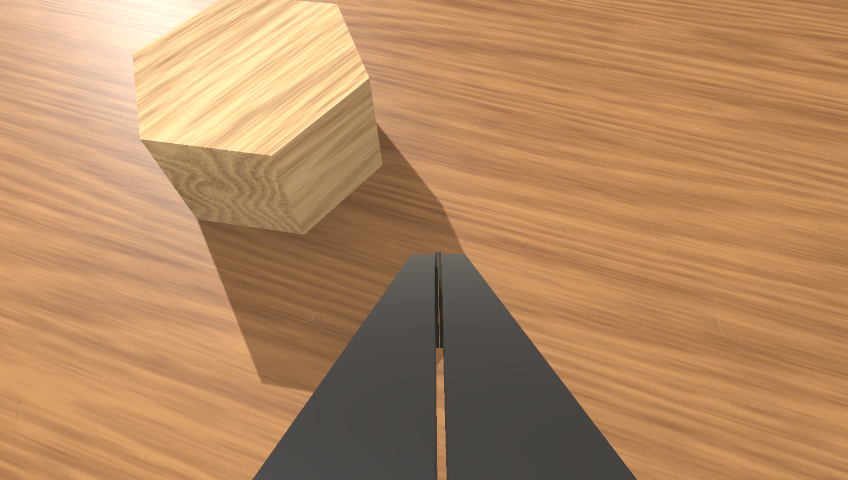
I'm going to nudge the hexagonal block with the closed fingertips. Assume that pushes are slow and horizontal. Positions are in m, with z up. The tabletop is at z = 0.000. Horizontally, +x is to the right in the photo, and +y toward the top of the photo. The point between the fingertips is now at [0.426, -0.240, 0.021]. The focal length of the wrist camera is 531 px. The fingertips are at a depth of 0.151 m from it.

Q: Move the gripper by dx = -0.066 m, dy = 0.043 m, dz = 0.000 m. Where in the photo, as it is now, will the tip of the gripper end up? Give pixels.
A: [235, 158]

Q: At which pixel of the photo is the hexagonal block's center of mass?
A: [265, 112]

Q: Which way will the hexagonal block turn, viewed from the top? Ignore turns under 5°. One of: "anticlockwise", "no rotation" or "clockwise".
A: clockwise

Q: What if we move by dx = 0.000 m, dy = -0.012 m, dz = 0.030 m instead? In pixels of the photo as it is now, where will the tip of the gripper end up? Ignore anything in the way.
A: [437, 255]

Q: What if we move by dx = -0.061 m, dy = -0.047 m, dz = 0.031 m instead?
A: [118, 414]

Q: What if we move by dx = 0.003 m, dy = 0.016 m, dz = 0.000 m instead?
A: [447, 225]

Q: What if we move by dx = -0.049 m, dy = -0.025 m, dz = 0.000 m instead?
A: [252, 357]
